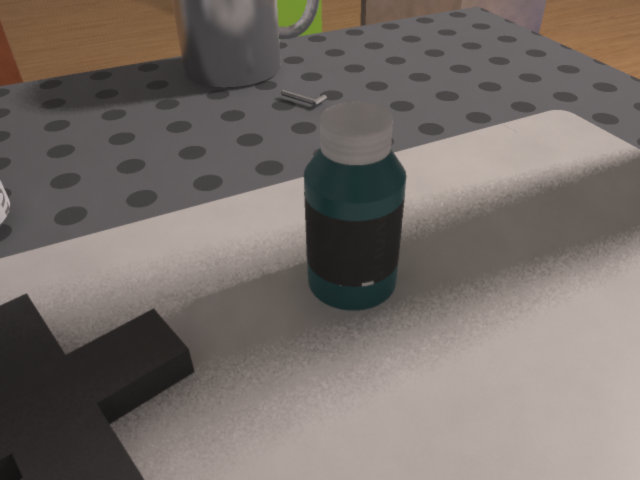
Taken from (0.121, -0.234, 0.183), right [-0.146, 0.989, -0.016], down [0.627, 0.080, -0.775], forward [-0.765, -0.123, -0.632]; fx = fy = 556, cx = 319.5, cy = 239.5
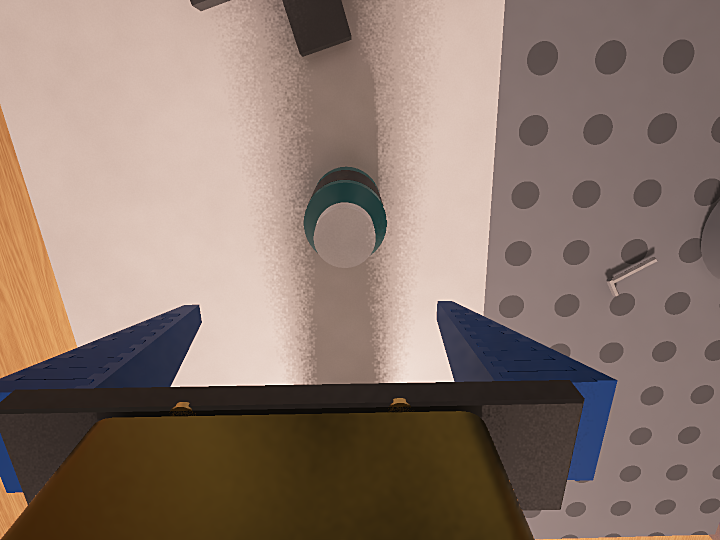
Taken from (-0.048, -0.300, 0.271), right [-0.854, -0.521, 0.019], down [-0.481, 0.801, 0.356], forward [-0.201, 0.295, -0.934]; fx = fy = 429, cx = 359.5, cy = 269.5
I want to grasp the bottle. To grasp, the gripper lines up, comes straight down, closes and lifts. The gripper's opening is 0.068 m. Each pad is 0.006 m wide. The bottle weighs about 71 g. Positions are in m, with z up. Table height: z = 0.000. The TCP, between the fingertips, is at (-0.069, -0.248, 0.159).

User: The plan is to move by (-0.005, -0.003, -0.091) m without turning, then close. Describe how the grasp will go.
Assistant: It's held firmly, and lifts cleanly.

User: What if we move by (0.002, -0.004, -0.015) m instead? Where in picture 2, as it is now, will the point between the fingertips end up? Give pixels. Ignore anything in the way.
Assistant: (325, 278)

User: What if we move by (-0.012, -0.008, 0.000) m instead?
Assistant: (369, 310)

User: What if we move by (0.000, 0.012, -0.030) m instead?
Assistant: (308, 300)

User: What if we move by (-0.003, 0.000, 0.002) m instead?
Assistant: (327, 320)
